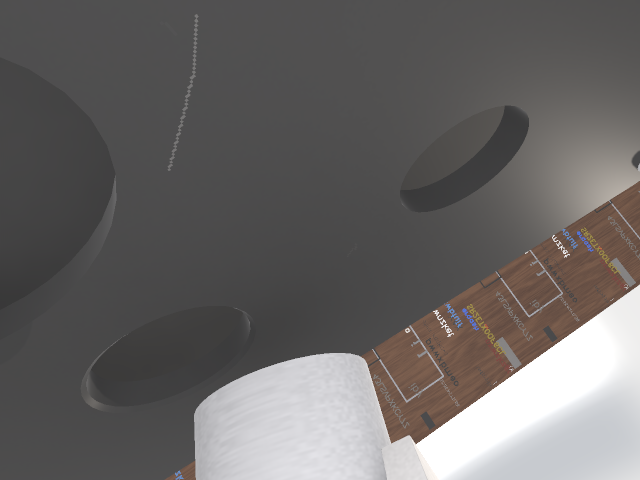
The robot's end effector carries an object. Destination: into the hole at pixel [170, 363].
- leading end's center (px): (280, 393)
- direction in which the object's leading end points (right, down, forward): [-0.21, -0.73, 0.65]
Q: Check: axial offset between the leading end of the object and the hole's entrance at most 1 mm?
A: no
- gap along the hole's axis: 14.7 mm
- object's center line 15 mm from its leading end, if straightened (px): (302, 470)
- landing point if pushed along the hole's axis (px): (263, 334)
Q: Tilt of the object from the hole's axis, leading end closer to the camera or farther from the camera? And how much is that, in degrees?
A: closer, 5 deg
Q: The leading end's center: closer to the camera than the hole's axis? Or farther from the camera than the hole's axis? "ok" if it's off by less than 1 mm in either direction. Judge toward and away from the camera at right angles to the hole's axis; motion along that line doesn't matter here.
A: closer
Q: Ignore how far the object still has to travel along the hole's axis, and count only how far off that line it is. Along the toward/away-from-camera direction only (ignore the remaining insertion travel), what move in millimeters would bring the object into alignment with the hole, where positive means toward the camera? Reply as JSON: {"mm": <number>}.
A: {"mm": -2.3}
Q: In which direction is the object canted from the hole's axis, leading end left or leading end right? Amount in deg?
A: right, 6 deg
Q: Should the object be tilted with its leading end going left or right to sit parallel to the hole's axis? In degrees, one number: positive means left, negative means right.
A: 6
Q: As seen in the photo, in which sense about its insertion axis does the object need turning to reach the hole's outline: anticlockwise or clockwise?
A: anticlockwise
